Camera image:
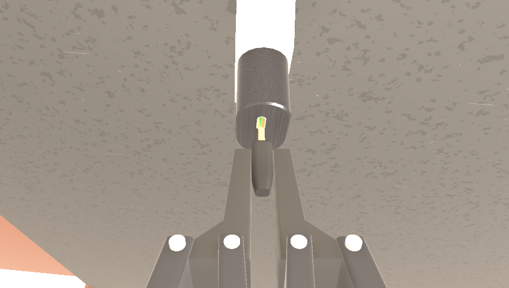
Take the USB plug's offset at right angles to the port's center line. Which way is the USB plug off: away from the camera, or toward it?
away
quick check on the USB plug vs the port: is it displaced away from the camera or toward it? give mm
away from the camera, 1.3 mm
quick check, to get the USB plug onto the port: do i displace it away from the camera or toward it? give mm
toward the camera, 1.3 mm
